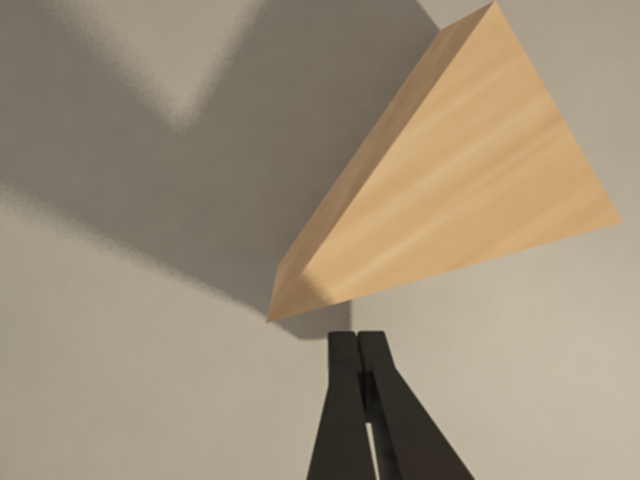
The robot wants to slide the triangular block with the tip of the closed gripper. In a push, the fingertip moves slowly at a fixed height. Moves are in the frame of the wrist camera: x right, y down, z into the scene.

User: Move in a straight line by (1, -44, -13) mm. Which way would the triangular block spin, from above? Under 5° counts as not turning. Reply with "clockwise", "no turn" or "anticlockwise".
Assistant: clockwise
